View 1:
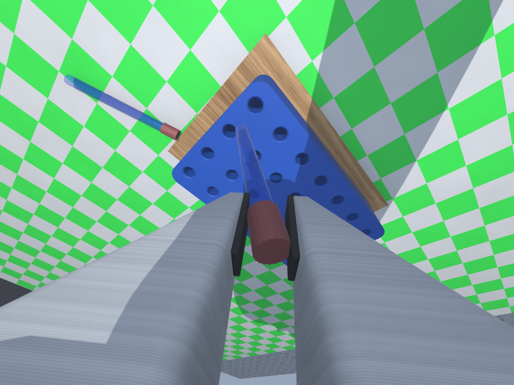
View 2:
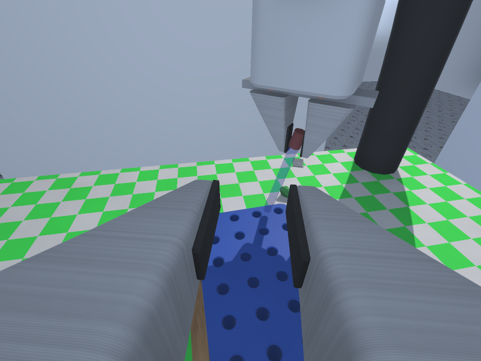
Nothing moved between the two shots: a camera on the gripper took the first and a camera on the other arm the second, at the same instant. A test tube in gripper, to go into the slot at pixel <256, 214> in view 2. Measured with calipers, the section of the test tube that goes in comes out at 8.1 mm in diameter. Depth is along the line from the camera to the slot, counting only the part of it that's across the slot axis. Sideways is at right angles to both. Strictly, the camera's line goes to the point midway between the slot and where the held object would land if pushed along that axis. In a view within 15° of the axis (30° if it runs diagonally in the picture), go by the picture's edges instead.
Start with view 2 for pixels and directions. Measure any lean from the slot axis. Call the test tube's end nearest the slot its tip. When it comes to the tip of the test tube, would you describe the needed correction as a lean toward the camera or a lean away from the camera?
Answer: Toward
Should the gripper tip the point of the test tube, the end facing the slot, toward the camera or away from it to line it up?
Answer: Toward the camera
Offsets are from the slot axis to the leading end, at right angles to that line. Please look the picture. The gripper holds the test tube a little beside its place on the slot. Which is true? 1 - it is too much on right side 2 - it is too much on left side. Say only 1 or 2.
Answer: 1
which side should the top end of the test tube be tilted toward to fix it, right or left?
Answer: left
